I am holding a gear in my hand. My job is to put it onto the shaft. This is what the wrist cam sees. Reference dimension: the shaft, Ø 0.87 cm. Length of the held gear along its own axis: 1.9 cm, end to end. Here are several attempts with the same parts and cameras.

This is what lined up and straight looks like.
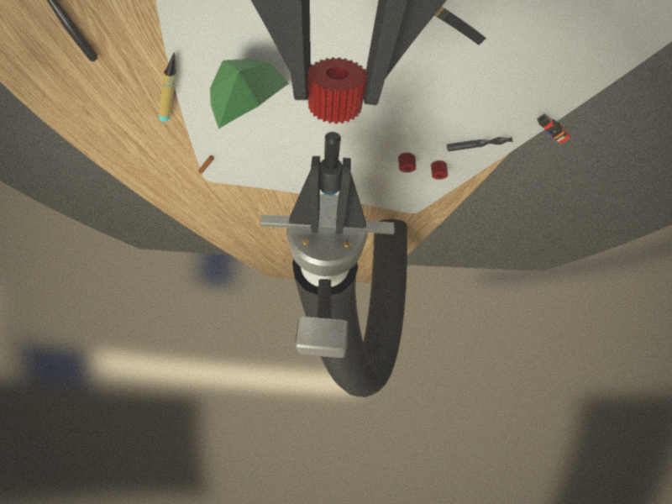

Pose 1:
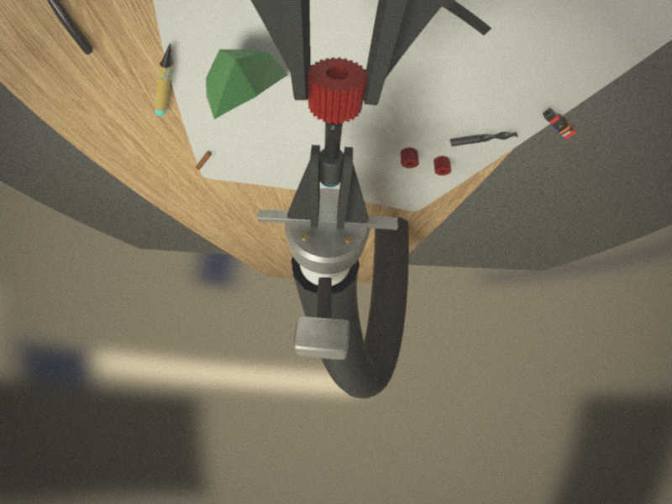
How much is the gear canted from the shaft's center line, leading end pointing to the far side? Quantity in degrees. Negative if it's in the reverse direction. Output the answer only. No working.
0

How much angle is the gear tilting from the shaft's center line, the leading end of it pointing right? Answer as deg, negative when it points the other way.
0

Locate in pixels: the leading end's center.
(335, 104)
